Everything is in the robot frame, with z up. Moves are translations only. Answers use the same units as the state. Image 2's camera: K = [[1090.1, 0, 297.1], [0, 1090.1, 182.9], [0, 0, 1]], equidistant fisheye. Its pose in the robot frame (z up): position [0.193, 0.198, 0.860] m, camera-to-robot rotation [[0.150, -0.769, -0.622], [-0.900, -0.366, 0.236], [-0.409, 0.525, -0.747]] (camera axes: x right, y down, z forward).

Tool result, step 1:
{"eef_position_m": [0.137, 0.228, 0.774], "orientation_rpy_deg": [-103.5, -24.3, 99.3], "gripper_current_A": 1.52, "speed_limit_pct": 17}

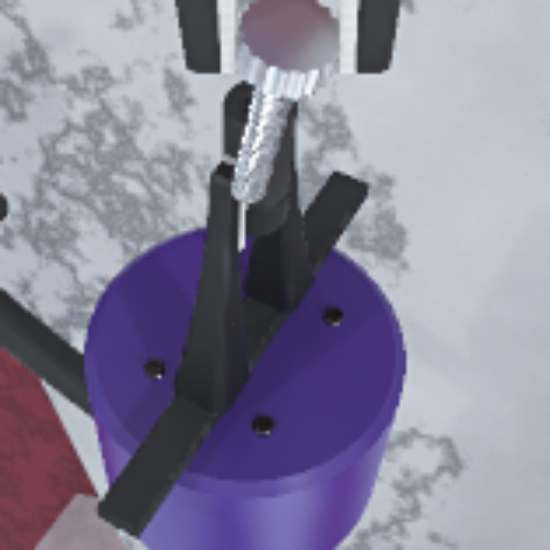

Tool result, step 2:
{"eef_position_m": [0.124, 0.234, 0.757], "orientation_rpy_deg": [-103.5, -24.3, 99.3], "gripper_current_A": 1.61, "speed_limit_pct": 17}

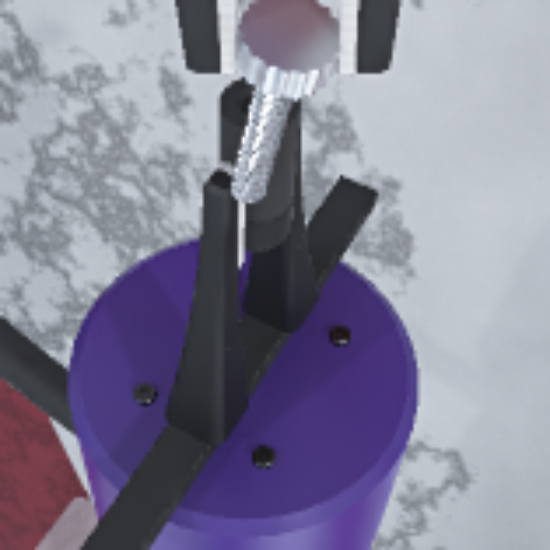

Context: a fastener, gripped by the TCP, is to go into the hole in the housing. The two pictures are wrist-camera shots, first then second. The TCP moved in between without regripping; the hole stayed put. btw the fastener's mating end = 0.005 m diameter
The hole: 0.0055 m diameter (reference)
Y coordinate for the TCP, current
0.234 m
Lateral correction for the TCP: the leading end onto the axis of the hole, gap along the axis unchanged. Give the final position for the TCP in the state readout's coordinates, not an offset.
[0.128, 0.242, 0.739]
